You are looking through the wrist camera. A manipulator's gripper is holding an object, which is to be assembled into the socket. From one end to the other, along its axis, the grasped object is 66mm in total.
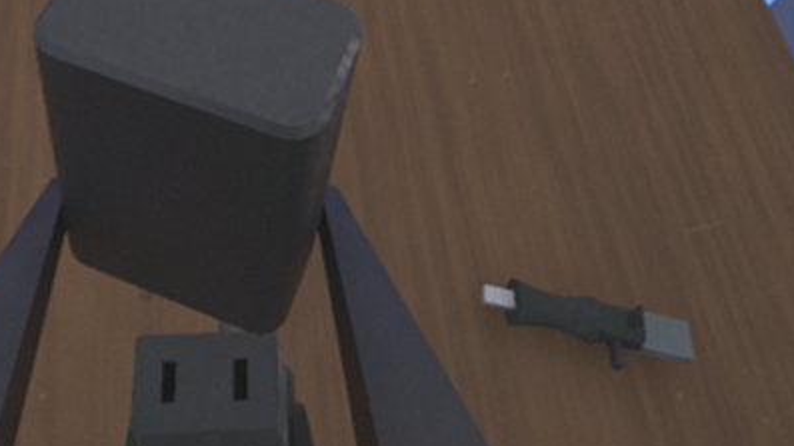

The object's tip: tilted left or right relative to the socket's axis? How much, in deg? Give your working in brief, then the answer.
Tip at (190, 300)
50 mm back along its center line: (196, 113)
If it were straight, that would be at (123, 113)
The difference has a component of 67.5 px right
At about 8.84 px/mm, that's 67.5 / 8.84 = 7.6 mm
Its rear end leans asin(7.6 / 50) = 9° that way, so its tip points left
So: 9° left
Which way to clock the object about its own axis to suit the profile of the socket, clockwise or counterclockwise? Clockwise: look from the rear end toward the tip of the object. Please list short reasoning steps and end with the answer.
Across its tip, its midline runs from (147, 283) to (234, 318)
Matched to the socket, that would run from (143, 299) to (237, 302)
So it's rolled about 21° clockwise
So: Counterclockwise
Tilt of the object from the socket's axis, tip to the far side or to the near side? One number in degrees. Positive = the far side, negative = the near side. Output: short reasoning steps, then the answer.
Tip at (190, 300)
50 mm back along its center line: (196, 113)
If it were straight, that would be at (123, 113)
The difference has a component of 23.0 px to the near side
At about 7.13 px/mm, that's 23.0 / 7.13 = 3.2 mm
Its rear end leans asin(3.2 / 50) = 4° that way, so its tip points to the far side
So: 4
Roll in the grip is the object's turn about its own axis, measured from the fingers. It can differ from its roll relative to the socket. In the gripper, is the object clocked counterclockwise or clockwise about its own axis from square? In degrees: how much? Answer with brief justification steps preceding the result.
Across its tip, its midline runs from (147, 283) to (234, 318)
Square in the fingers, that would run from (143, 299) to (237, 302)
So it's rolled about 21° clockwise
So: 21° clockwise
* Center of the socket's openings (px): (204, 380)
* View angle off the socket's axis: 22°
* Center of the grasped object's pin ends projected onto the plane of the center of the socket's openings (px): (217, 376)
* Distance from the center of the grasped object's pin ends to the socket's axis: 2.4 mm
